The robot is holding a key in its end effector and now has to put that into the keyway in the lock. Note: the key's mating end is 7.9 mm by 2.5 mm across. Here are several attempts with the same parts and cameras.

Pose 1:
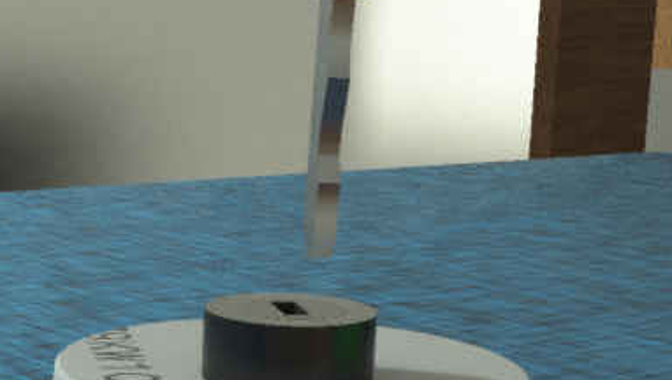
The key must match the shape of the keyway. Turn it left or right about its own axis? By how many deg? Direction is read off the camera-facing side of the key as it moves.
3° right
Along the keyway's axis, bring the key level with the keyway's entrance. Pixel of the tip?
(314, 327)

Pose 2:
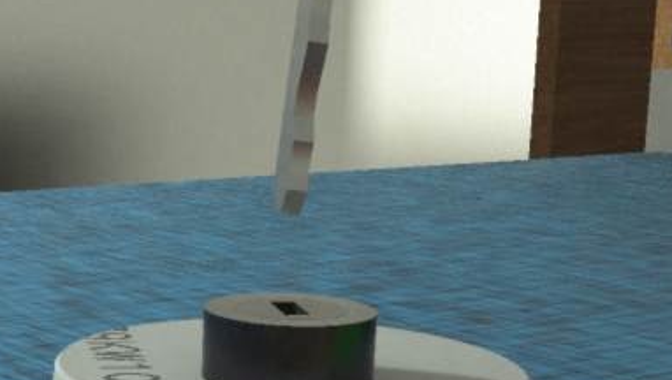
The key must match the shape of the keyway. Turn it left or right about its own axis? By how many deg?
0°
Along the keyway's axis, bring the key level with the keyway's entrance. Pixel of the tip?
(283, 306)
